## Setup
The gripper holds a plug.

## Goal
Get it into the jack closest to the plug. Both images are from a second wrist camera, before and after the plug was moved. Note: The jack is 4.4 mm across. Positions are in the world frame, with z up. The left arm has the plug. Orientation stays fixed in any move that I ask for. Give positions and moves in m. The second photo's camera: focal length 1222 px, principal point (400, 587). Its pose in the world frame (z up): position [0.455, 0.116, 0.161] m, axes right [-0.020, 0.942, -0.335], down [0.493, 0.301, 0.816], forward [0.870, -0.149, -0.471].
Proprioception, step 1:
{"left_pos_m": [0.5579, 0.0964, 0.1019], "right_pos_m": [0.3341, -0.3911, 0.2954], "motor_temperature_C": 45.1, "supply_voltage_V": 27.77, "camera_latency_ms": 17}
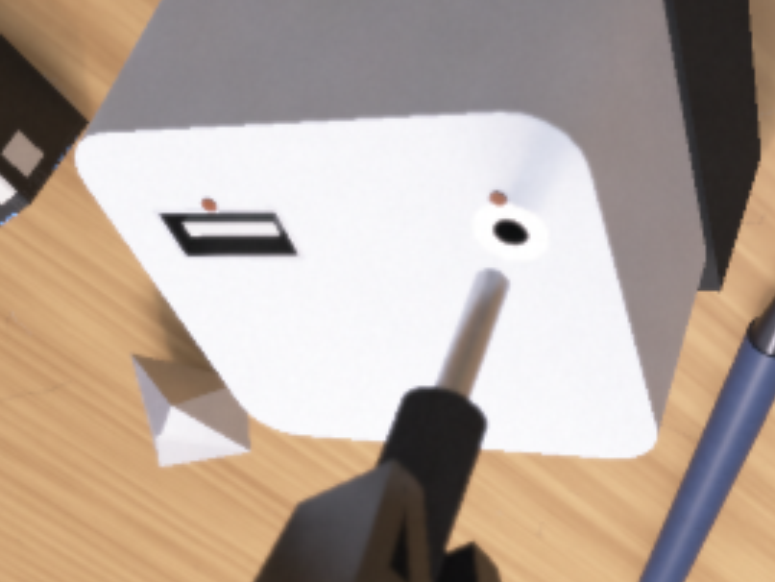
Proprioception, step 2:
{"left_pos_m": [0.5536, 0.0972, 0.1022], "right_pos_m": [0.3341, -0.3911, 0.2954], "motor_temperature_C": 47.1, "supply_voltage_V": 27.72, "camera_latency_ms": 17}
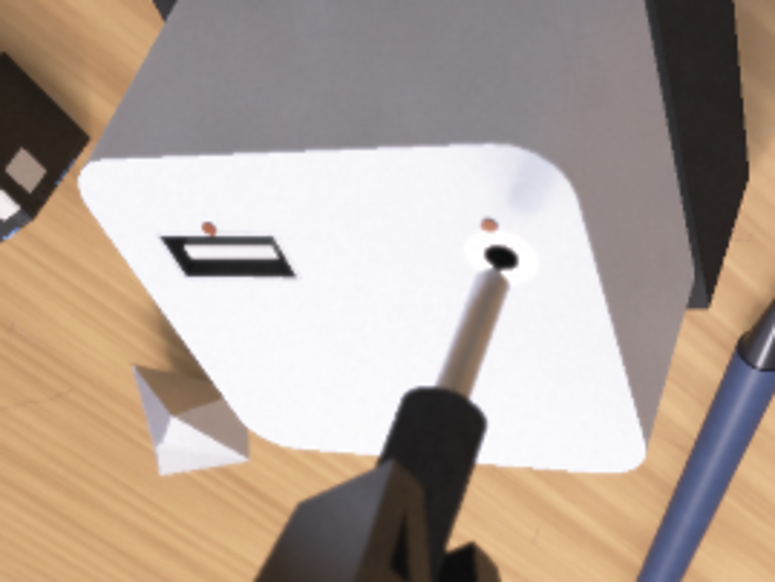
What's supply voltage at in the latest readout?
27.72 V

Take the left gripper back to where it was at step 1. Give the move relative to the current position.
[0.0043, -0.0008, -0.0003]
